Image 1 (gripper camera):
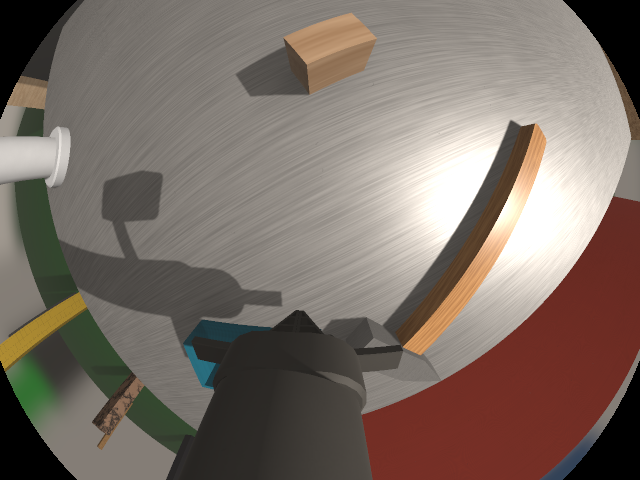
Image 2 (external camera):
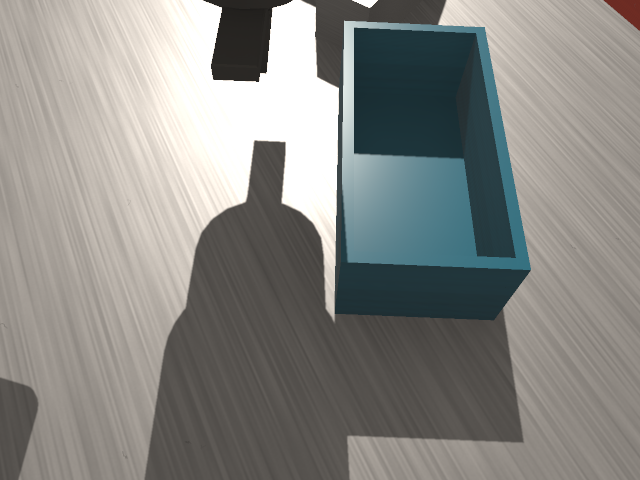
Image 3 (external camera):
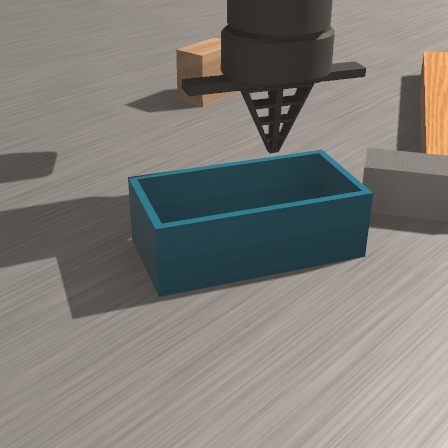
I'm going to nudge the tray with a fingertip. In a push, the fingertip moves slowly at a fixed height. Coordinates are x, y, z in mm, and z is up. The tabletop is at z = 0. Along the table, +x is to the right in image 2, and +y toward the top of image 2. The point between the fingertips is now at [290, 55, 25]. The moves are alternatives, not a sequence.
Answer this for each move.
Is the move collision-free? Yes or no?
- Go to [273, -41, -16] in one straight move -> No
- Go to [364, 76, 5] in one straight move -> No
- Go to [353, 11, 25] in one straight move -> No
